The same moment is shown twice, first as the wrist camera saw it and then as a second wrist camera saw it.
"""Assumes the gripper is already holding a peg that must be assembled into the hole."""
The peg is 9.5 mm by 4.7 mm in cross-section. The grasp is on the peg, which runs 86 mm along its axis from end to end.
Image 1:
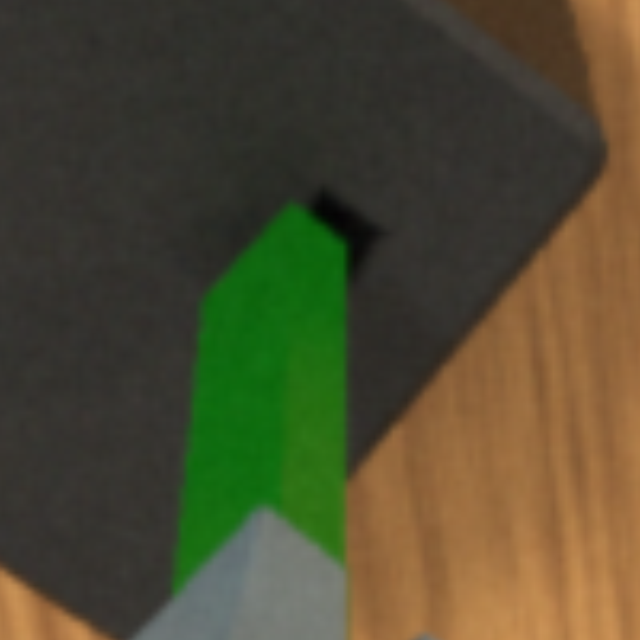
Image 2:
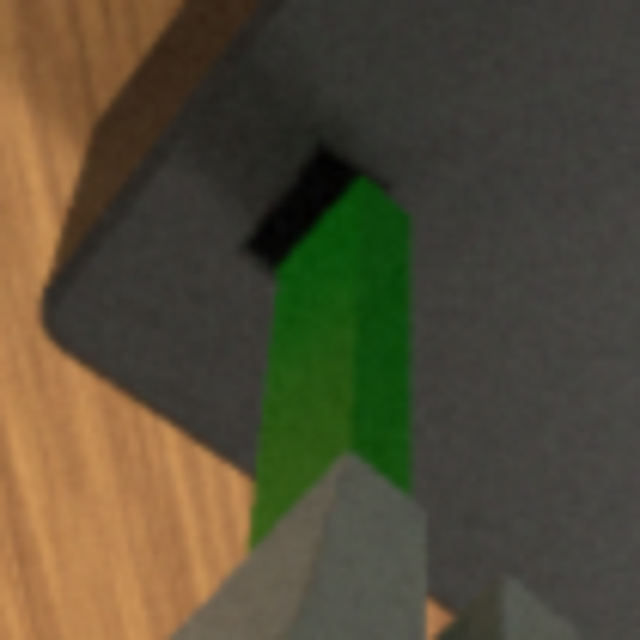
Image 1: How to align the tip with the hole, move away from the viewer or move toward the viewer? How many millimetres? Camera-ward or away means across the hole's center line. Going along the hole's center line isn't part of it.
Away, 0.7 mm
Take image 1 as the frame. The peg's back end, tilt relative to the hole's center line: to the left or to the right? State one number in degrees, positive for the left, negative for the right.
0.0
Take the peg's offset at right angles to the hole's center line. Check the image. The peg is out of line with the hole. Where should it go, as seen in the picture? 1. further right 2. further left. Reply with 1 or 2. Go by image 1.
1
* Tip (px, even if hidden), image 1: [273, 269]
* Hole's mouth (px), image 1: [310, 270]
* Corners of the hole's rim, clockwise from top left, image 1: [323, 194], [382, 237], [297, 344], [238, 302]
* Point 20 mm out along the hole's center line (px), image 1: [308, 379]
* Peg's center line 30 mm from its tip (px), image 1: [265, 442]
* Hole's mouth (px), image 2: [311, 220]
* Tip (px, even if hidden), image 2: [345, 240]
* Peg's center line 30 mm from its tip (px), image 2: [335, 406]
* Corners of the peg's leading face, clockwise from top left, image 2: [363, 182], [402, 214], [326, 296], [288, 265]
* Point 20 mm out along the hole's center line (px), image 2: [301, 323]
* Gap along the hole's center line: 2.0 mm
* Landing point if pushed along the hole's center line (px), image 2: [345, 230]
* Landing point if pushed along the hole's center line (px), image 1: [274, 259]
